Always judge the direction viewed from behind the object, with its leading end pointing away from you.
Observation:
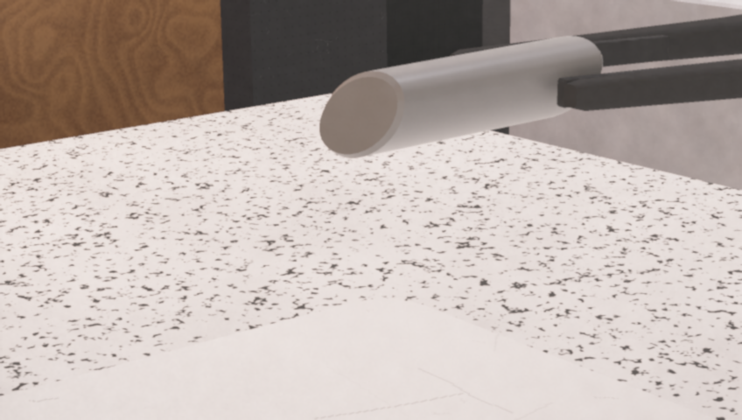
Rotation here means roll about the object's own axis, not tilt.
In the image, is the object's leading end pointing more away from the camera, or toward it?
toward
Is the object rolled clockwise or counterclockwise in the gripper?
clockwise
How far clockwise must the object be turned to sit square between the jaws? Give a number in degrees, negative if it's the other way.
-23
